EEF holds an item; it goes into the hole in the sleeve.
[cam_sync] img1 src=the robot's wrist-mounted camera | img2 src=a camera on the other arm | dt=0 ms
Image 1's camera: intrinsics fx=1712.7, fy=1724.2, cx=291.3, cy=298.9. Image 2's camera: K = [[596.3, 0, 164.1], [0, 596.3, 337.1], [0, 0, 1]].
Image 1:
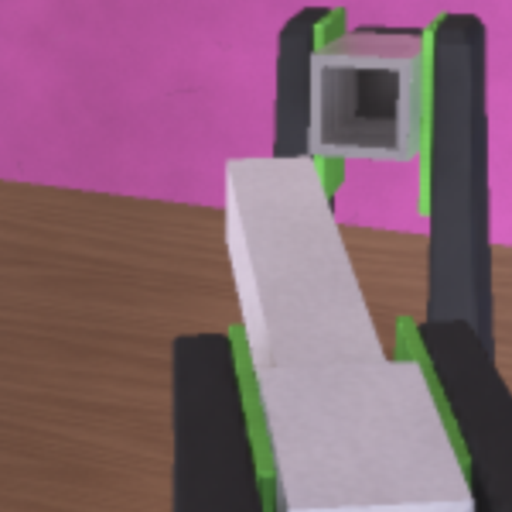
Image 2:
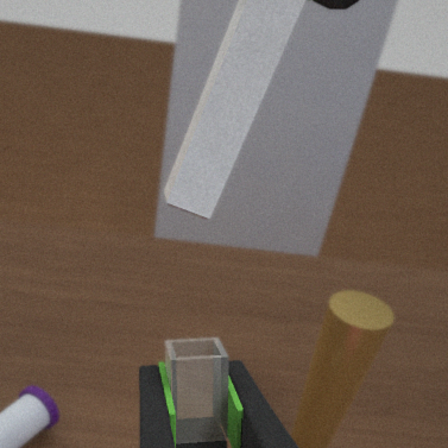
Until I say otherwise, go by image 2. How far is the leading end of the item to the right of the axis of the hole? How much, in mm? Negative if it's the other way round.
-2
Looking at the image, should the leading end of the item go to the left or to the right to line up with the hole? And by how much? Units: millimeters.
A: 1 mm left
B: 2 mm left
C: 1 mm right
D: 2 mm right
D
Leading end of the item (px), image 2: (185, 206)
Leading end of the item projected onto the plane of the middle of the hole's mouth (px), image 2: (186, 355)
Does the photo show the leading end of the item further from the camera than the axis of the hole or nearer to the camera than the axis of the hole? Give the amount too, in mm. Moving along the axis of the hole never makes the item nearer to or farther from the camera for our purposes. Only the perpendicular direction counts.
4 mm nearer
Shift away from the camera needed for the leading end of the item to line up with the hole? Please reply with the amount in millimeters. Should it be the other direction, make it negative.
4
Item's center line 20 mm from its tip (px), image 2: (228, 102)
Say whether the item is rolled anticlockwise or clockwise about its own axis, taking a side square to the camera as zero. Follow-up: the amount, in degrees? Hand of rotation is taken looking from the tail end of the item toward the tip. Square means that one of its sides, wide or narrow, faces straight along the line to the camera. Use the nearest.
11° anticlockwise
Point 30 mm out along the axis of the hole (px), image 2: (194, 207)
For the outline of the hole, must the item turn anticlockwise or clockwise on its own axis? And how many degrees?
1° anticlockwise
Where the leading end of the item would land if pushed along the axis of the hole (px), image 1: (338, 140)
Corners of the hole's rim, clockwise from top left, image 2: (171, 342), (213, 339), (221, 355), (176, 357)
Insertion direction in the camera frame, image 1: [0.26, -0.27, 0.92]
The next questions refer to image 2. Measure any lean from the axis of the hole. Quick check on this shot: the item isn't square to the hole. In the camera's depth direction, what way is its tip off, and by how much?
Away from the camera, 6°
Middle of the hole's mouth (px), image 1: (359, 107)
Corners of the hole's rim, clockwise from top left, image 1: (321, 65), (399, 70), (397, 149), (320, 144)
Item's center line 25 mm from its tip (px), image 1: (297, 299)
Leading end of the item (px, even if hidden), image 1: (268, 196)
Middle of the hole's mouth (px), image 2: (195, 348)
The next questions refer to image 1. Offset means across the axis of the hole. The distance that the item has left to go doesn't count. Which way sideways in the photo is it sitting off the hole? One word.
left
